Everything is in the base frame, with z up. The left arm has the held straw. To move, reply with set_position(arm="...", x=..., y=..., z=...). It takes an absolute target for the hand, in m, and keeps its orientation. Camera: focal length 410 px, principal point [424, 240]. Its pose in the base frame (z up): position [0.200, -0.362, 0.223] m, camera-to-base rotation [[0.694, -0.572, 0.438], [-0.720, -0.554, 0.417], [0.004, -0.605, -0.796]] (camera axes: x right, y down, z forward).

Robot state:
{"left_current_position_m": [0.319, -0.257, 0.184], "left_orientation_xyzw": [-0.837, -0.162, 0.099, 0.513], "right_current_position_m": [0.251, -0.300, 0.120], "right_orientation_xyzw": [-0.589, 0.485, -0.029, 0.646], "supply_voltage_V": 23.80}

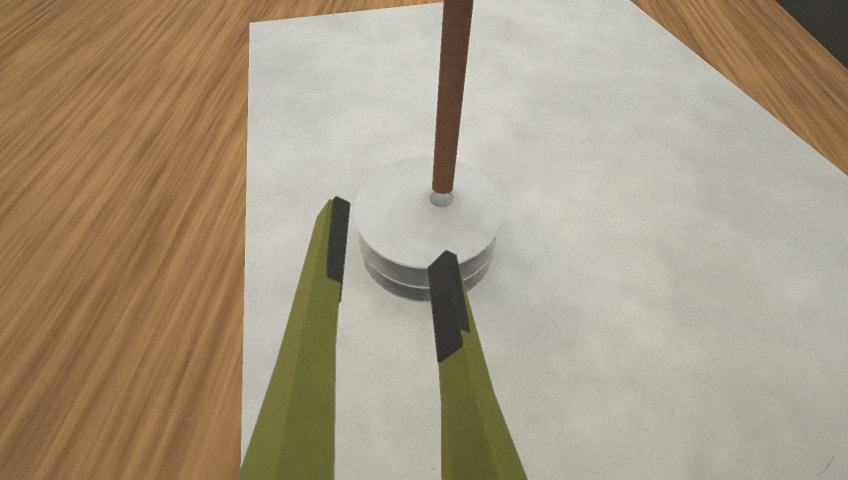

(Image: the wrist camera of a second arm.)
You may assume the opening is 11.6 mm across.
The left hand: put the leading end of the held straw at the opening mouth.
set_position(arm="left", x=0.314, y=-0.261, z=0.183)
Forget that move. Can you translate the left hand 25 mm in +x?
set_position(arm="left", x=0.344, y=-0.257, z=0.184)
